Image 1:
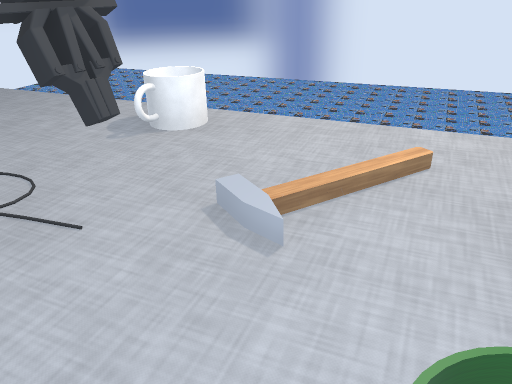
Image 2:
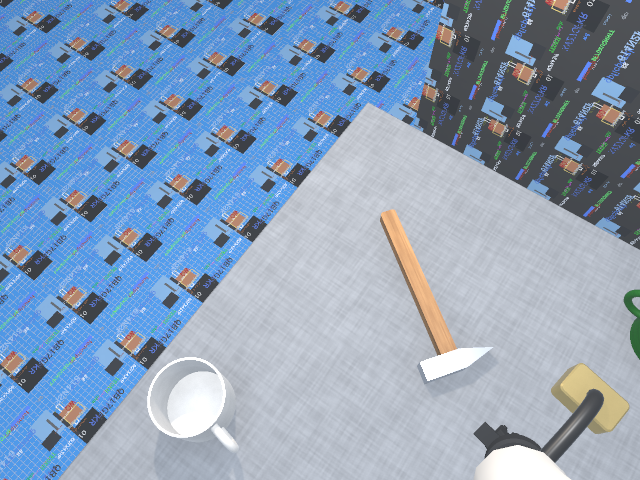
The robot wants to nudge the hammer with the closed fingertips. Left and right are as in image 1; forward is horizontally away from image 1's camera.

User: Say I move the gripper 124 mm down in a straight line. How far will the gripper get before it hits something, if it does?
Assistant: About 106 mm
